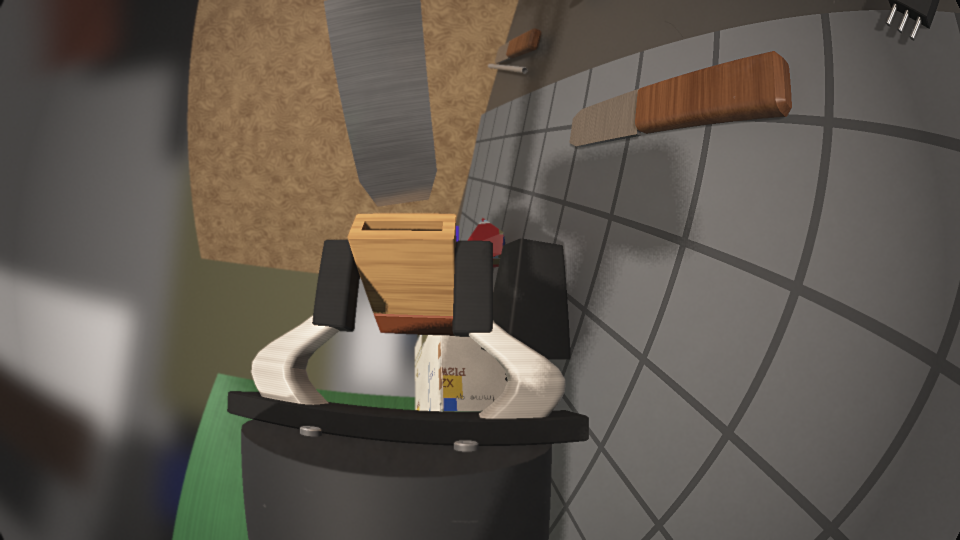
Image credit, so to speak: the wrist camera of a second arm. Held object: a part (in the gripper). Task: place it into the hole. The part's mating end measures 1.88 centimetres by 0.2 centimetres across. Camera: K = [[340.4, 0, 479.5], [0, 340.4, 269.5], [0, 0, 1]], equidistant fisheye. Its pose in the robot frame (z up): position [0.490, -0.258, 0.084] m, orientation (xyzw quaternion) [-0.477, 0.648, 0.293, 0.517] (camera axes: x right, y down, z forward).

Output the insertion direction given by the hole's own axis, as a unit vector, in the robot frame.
[-0.33, 0.91, -0.26]
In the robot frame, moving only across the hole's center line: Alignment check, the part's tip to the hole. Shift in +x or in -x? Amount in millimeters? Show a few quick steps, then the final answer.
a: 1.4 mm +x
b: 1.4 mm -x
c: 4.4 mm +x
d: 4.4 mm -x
Move right ≈ -1.2 mm, along [0.22, -0.20, -0.96]
Move away from the camera ≈ -4.5 mm, along [0.92, 0.37, 0.14]
x: -1.2 × 0.22 + -4.5 × 0.92 = -4.4 mm
=> d
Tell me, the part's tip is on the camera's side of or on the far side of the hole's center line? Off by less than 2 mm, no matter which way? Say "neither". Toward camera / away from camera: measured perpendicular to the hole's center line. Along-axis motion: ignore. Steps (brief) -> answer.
Tip at x=403, y=201, hole at x=401, y=225
Gap along the axis ≈ 3.9 mm
Pushed straight in, it lands at x=404, y=214
Its miss has a component of 11.0 px away from the camera
Scale that way ≈ 2.44 px/mm
Offset = 11.0 / 2.44 = 4.5 mm
=> far side
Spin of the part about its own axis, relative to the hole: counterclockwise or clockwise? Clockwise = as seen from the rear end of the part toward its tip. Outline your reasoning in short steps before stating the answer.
Across its tip, its midline runs from x=377, y=205 to x=428, y=198
Matched to the hole, that would run from x=378, y=203 to x=428, y=200
So it's rolled about 9° counterclockwise
=> counterclockwise
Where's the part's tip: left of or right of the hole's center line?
right
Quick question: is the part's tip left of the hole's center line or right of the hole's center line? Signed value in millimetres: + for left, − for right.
-1.2
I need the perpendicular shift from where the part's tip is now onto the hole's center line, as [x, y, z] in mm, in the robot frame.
[-4.4, -1.5, 0.5]
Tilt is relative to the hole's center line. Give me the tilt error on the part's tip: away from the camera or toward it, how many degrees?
Toward the camera, 5°
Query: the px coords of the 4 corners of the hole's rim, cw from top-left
x=364, y=221, x=443, y=221, x=442, y=231, x=361, y=230
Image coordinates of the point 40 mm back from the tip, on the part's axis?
x=376, y=40
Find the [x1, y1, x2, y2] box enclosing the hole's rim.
[361, 221, 443, 231]
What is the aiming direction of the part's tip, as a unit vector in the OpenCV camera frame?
[0.03, 0.72, 0.69]
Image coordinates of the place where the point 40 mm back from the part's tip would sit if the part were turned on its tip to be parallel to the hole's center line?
x=386, y=40
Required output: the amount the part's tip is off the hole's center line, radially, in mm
4.7 mm
